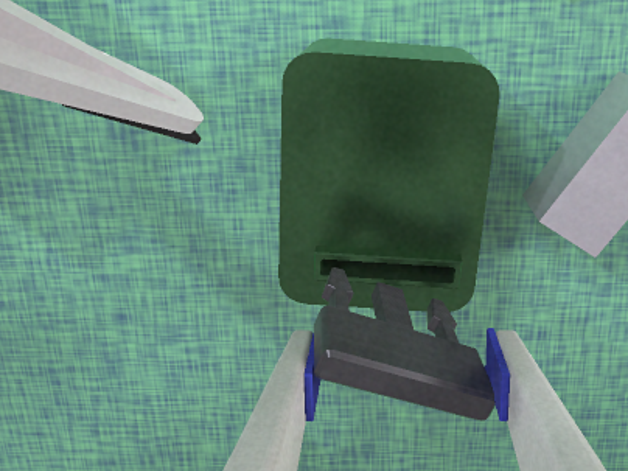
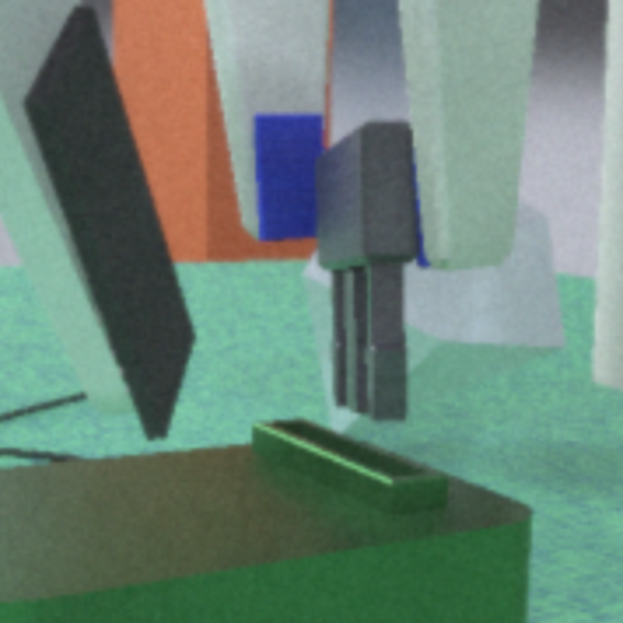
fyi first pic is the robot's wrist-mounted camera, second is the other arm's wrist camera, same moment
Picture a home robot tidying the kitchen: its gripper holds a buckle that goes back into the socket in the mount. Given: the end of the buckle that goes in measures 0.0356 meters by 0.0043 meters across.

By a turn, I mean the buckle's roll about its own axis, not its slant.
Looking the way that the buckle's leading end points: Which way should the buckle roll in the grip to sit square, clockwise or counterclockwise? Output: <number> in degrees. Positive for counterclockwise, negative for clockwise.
23
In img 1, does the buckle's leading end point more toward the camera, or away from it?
away
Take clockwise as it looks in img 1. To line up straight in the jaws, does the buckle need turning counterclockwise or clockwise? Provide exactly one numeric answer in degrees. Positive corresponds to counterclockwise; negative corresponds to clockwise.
23
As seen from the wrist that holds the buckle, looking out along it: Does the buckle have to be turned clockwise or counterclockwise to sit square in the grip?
counterclockwise
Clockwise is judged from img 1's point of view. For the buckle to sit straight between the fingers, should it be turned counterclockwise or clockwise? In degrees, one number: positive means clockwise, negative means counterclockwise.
-23
